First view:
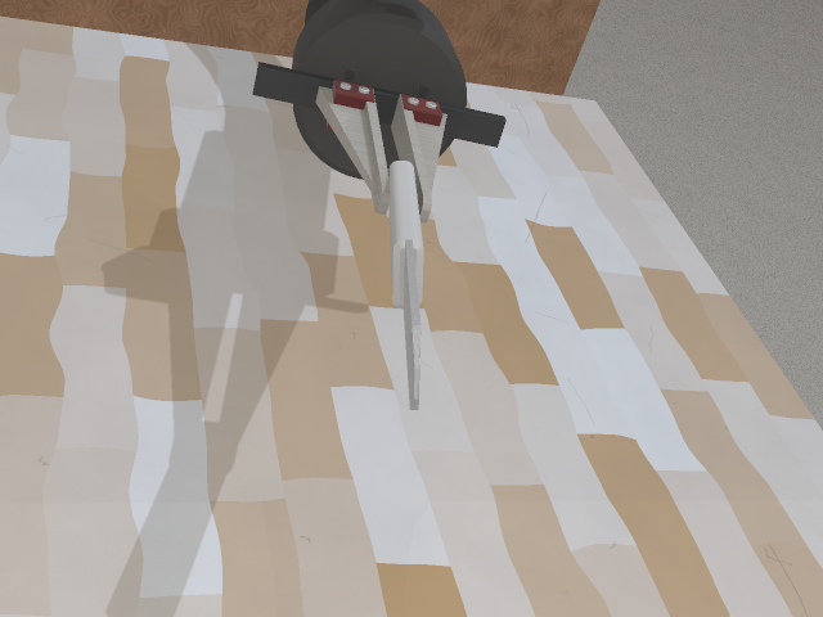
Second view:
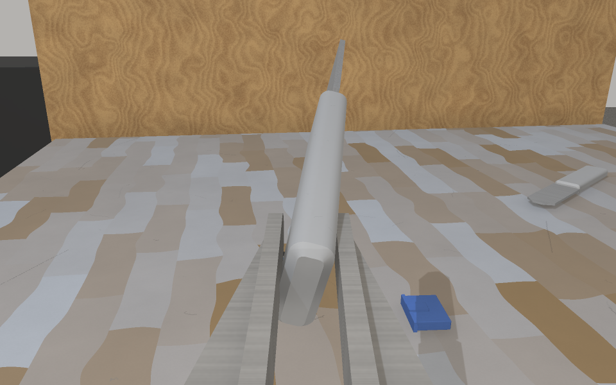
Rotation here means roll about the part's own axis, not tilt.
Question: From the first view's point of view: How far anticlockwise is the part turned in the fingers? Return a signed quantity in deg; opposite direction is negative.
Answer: 13
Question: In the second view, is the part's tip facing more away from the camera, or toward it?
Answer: away
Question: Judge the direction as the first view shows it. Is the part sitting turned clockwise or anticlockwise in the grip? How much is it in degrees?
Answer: 13 degrees anticlockwise
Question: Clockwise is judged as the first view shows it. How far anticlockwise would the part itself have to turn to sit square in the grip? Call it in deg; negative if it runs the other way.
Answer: -13
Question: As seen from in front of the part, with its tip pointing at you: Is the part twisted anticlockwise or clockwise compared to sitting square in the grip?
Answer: anticlockwise
